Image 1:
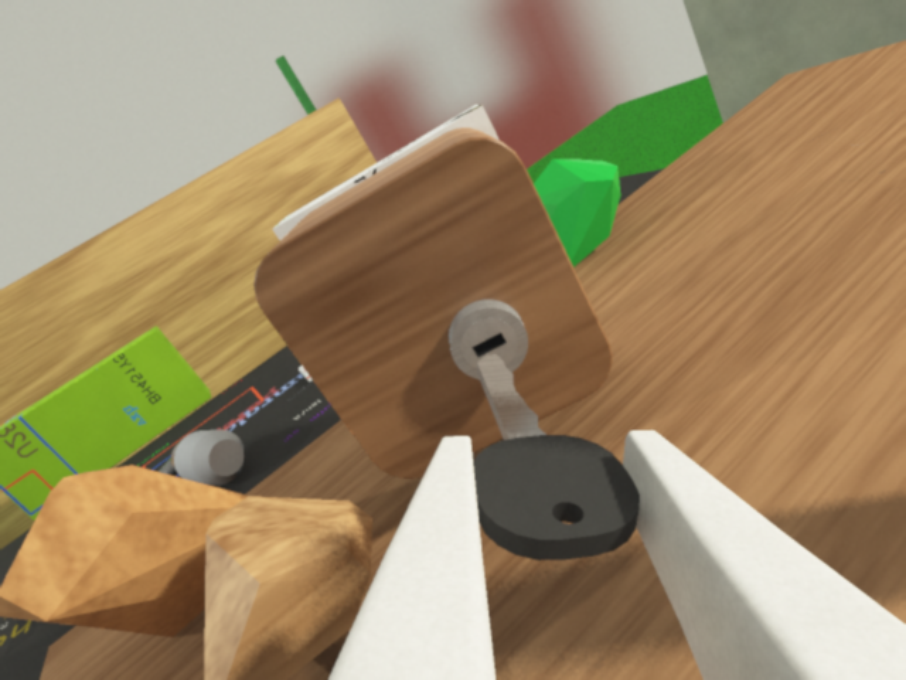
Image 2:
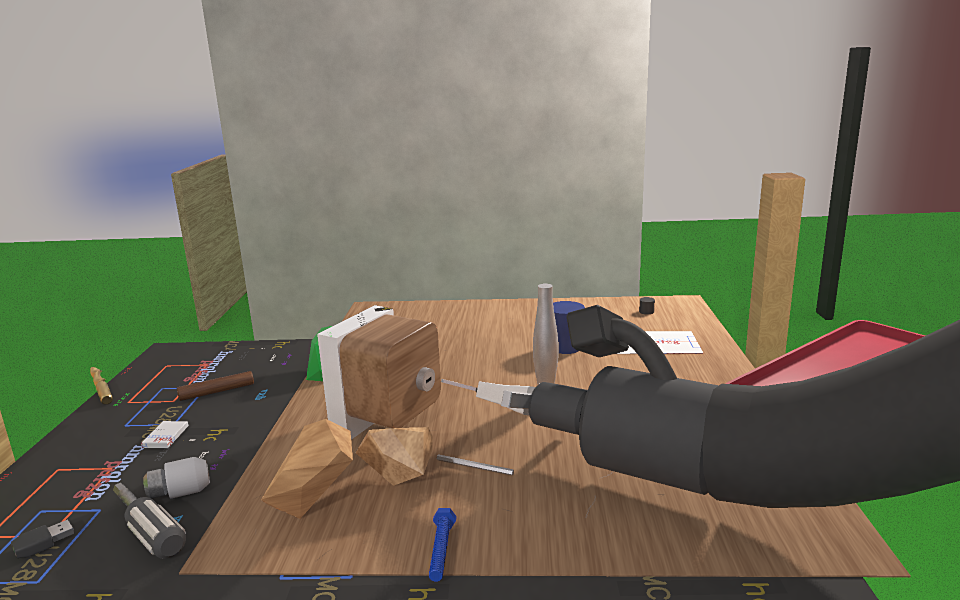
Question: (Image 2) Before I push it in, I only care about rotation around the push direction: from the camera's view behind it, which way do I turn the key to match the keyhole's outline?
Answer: Counterclockwise
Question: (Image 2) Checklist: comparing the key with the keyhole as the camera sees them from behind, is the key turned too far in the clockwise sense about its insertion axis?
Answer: Yes
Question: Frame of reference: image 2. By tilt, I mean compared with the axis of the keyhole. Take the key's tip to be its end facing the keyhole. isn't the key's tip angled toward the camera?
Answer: yes
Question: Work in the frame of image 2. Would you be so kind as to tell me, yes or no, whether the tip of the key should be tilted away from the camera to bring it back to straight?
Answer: Yes
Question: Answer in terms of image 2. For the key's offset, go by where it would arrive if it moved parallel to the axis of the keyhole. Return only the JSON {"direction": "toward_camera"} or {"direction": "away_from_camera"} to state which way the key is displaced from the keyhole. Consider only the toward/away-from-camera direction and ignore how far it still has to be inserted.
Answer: {"direction": "toward_camera"}
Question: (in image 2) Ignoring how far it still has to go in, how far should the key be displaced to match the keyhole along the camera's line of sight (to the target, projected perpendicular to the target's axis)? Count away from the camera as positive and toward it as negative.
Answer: +1 mm
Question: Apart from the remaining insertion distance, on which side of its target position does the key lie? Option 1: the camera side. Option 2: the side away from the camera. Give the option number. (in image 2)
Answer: 1
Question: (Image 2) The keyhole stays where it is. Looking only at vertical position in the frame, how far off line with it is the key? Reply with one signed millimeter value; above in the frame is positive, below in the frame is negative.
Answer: +2 mm
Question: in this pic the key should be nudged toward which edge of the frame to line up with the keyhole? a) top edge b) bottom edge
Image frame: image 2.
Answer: b
